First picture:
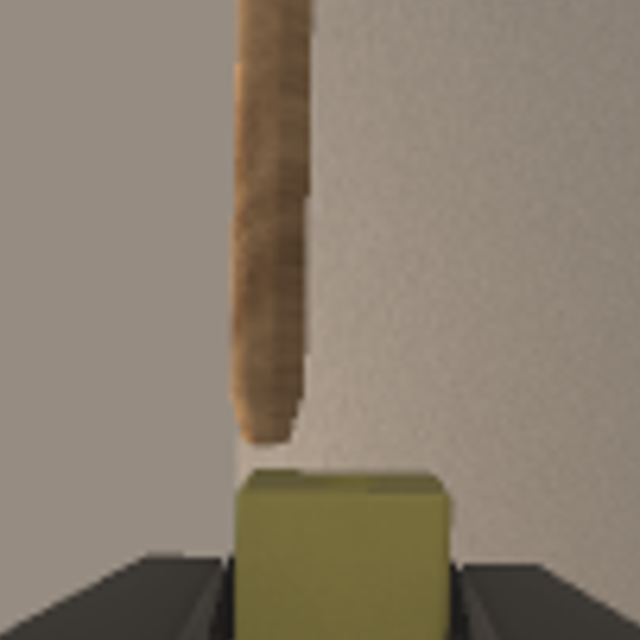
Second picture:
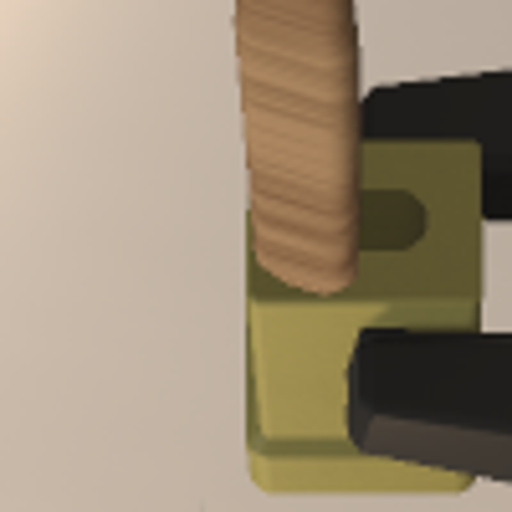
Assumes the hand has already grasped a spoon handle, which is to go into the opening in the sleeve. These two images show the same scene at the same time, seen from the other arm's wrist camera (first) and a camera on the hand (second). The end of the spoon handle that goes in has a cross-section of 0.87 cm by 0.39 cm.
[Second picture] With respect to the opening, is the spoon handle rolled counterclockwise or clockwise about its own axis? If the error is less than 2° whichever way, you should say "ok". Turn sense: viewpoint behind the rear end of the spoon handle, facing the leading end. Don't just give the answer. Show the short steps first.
Across its leading end, its midline runs from (277, 266) to (337, 285)
Matched to the opening, that would run from (275, 275) to (339, 275)
So it's rolled about 19° clockwise
Answer: Clockwise

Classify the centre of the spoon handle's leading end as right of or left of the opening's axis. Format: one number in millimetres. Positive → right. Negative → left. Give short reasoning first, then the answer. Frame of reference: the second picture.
Leading end at (307, 275), opening at (364, 220)
Gap along the axis ≈ 2.3 mm
Pushed straight in, it lands at (308, 285)
Its miss has a component of 57.8 px left
Scale that way ≈ 12.04 px/mm
Offset = 57.8 / 12.04 = 4.8 mm
Answer: -4.8

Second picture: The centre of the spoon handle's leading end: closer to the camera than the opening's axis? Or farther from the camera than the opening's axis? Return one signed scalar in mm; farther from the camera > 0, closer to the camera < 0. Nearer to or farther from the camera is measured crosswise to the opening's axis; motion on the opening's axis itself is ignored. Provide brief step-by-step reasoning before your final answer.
The second picture: leading end at (307, 275), opening at (364, 220)
The first picture: leading end at (266, 443), opening at (344, 481)
Let g be the gap along the axis, d the offset away from the second picture's camera, and s the offset to the right in the second picture
s ≈ -4.8 mm
In the second picture it looks -4.6 mm out along the axis: 0.38 g + 0.93 d + 0.02 s = -4.6
In the first picture it looks 2.7 mm out along the axis: 1.0 g - 0.08 s = 2.7
Solving: g = 2.3 mm, d = -5.8 mm
Answer: -5.8
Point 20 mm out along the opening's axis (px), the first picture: (350, 204)
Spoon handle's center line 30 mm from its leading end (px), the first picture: (274, 43)
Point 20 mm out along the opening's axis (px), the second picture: (365, 121)
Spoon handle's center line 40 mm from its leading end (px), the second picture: (298, 67)
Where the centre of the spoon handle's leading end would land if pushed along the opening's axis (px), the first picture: (266, 474)
